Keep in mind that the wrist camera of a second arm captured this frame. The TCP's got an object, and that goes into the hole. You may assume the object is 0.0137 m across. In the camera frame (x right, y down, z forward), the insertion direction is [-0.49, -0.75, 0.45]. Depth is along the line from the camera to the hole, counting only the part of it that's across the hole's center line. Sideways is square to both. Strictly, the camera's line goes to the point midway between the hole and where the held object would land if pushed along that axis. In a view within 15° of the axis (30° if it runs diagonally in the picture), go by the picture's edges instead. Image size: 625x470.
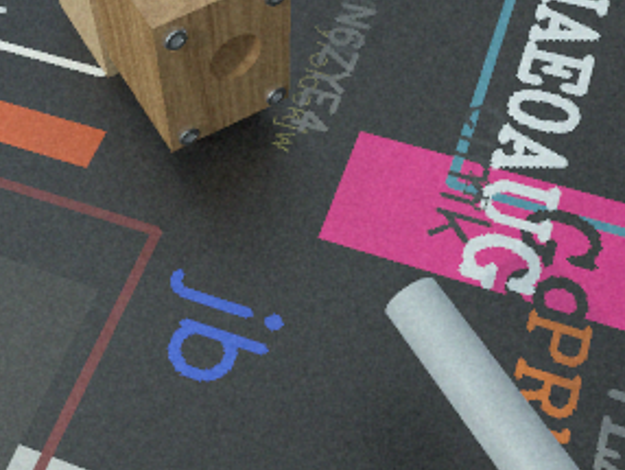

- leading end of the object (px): [410, 296]
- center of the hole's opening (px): [235, 57]
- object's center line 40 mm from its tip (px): [515, 438]
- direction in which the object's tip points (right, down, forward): [-0.48, -0.75, 0.45]
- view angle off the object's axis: 71 degrees
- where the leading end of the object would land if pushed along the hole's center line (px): [232, 59]
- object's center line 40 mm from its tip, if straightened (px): [516, 437]
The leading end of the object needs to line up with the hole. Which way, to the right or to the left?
right
